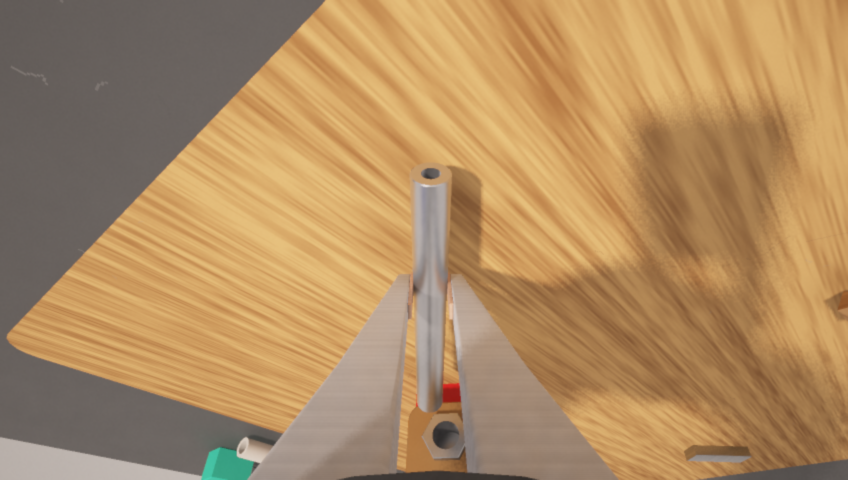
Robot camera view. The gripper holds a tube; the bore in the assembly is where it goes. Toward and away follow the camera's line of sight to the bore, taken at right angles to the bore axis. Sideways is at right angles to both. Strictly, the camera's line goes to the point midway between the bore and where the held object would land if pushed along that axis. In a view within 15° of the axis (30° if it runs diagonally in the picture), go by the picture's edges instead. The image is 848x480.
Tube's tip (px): (429, 400)
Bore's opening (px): (445, 434)
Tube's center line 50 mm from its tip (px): (430, 331)
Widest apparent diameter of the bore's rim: 29 px
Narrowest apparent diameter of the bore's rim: 27 px
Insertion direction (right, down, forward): [0.19, 0.64, 0.74]
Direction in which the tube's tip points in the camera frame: [0.00, 0.74, 0.67]
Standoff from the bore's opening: 25 mm
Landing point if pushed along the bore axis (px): (439, 419)
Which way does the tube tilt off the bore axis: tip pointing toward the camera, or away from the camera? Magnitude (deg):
Toward, 2°
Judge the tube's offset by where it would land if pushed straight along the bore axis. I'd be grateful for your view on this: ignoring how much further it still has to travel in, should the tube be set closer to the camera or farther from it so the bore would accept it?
closer
